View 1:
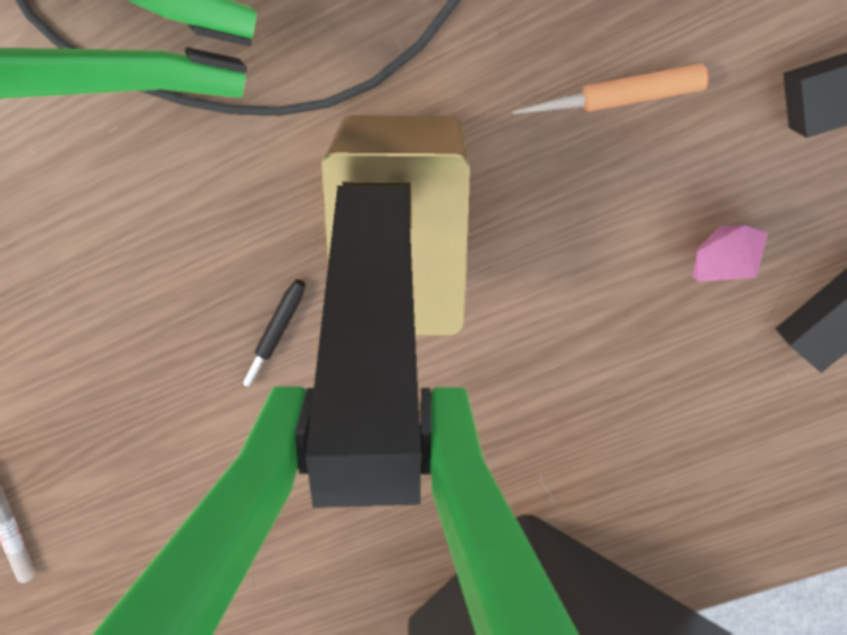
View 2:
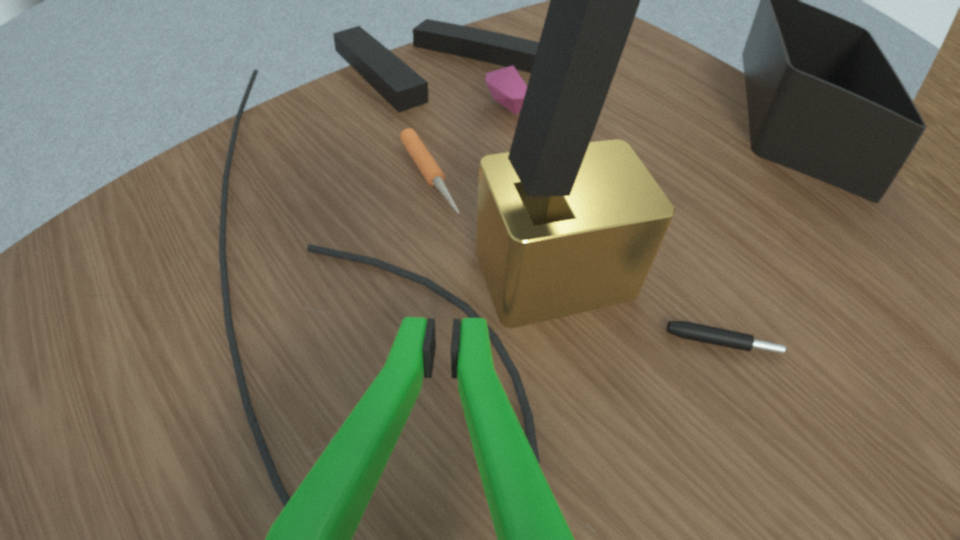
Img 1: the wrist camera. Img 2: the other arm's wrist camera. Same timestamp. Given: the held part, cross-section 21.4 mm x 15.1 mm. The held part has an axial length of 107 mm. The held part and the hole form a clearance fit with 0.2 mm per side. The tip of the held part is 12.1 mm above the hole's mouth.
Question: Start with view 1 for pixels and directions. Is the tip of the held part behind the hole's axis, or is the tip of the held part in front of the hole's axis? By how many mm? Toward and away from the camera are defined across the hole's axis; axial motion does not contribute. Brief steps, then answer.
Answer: View 1: leading end at (373, 207), hole at (377, 206)
View 2: leading end at (538, 176), hole at (544, 200)
Let g be the gap along the axis, d the offset away from view 1's camera, and s the offset to the right in view 1
s ≈ -1.0 mm
In view 1 it looks 0.6 mm out along the axis: 0.34 g + 0.94 d + 0.01 s = 0.6
In view 2 it looks 7.6 mm out along the axis: 0.73 g + 0.17 d + 0.66 s = 7.6
Solving: g = 12.2 mm, d = -3.8 mm
Final answer: In front, 3.8 mm

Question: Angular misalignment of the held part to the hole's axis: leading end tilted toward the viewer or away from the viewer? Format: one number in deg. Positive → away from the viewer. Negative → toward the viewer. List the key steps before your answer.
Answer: If it were straight, the held part would be seen about 20° from end-on
It's seen about 29° from end-on
Its back end leans 29 - 20 = 9° away from the viewer, so its leading end points toward the viewer
Final answer: -9

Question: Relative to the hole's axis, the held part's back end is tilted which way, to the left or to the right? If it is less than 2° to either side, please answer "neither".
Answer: Right
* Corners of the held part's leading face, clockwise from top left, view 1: (337, 185), (408, 184), (408, 228), (340, 229)
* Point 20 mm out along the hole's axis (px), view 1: (372, 228)
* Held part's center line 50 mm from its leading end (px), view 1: (370, 304)
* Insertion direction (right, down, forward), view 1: [0.00, -0.47, 0.88]
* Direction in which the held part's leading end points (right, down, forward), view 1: [-0.04, -0.61, 0.79]
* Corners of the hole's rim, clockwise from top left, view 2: (514, 183), (553, 177), (575, 218), (533, 225)
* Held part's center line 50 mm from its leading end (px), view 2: (580, 41)
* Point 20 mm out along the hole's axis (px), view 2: (551, 156)
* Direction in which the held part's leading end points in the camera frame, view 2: [-0.19, 0.68, 0.70]
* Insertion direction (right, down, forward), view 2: [-0.04, 0.63, 0.78]
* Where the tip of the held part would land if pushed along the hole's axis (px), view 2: (534, 202)
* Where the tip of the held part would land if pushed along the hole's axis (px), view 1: (376, 194)
